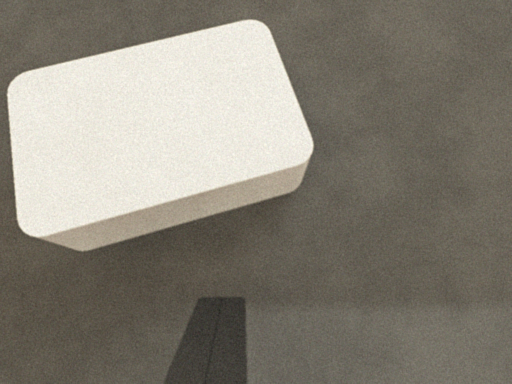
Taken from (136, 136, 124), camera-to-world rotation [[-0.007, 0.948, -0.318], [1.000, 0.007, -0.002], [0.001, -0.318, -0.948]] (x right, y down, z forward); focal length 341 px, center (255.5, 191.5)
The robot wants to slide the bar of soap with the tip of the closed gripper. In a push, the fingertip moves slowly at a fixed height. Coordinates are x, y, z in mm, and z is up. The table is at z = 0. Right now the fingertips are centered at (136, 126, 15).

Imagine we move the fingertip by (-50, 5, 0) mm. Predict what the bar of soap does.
It slides, and turns counterclockwise by about 15° (seen from above).

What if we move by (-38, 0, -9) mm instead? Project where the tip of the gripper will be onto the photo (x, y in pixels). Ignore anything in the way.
(229, 194)

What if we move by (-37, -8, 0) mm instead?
(203, 190)

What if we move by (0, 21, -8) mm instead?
(289, 305)
